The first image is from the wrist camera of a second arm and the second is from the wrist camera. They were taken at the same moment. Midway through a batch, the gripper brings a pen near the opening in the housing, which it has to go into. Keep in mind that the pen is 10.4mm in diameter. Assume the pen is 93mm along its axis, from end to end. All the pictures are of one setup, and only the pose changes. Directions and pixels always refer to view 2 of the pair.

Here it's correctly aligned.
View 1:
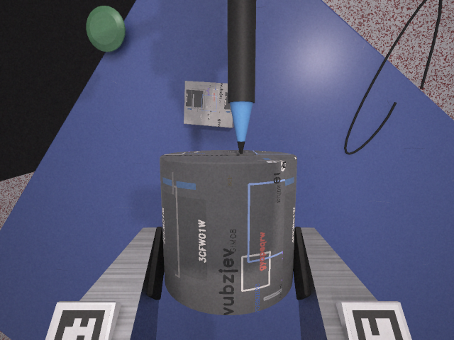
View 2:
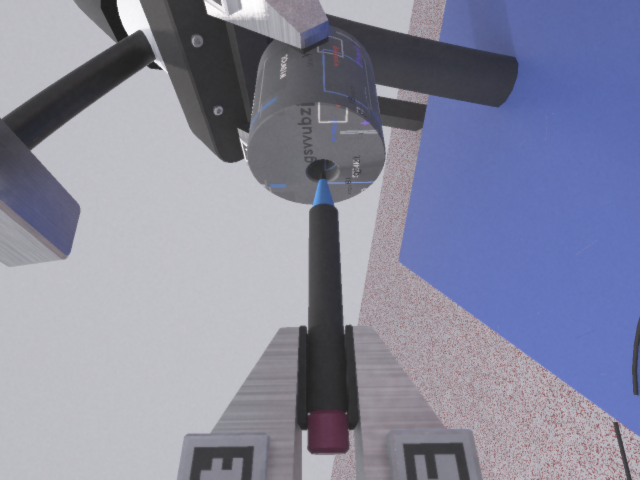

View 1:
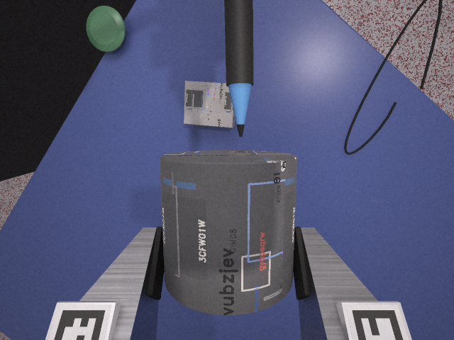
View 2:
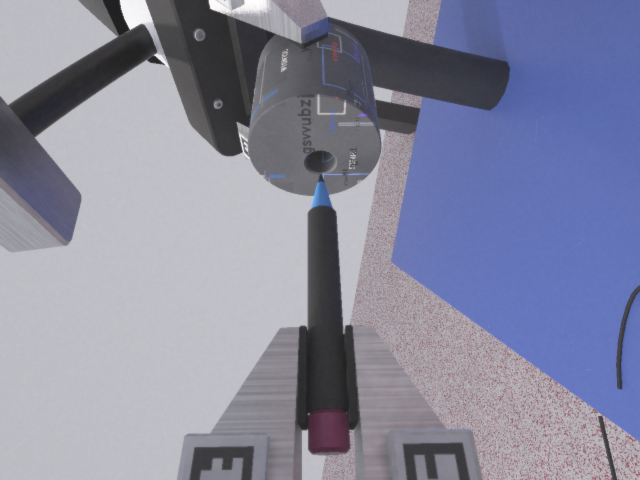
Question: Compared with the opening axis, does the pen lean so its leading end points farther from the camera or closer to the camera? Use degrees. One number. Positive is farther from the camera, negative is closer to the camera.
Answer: 1

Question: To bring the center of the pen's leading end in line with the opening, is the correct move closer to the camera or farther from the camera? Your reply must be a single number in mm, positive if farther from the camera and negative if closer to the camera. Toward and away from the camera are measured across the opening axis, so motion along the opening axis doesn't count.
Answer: 0.1

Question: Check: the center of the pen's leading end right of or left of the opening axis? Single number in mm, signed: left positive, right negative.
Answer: 0.0

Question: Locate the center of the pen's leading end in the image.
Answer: [320, 175]

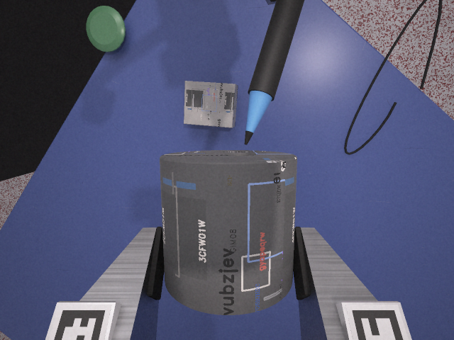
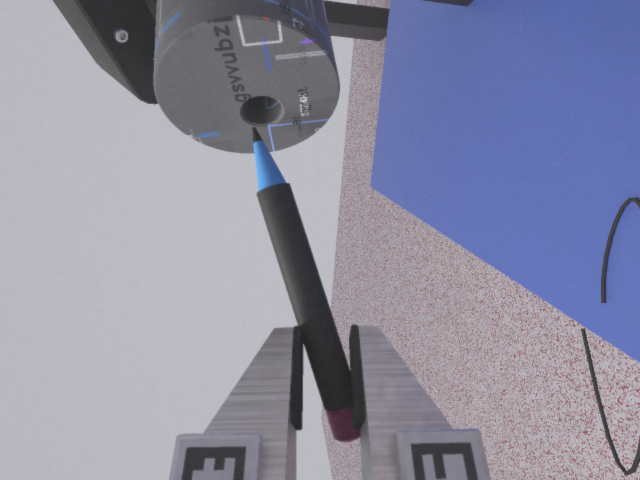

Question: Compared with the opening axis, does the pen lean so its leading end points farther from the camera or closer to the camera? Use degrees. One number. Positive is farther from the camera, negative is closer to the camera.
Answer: -17

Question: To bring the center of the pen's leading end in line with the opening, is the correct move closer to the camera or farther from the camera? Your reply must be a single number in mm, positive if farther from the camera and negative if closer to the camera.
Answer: -1.9

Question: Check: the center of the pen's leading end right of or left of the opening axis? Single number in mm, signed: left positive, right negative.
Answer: 3.0

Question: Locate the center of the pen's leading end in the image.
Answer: [253, 127]

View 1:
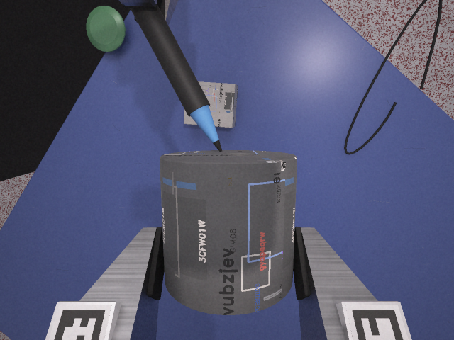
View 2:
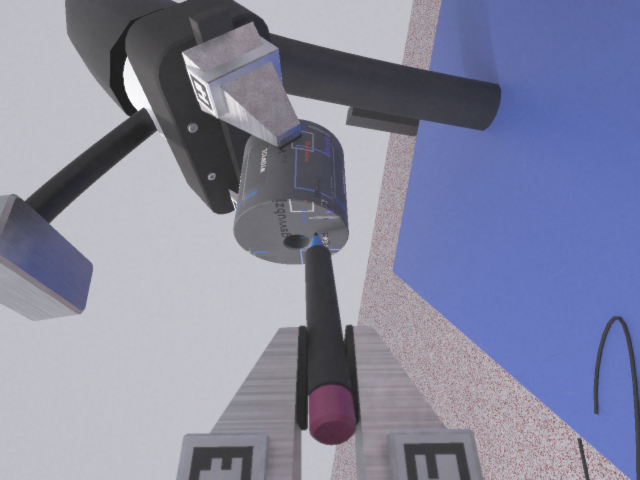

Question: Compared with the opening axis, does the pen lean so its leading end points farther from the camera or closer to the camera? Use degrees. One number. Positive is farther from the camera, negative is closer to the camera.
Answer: 28

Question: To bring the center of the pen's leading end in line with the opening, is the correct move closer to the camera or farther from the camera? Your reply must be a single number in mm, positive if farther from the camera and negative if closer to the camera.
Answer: 8.4

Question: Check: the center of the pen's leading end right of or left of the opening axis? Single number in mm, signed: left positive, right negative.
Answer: -8.1

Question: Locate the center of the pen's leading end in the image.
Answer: [315, 233]
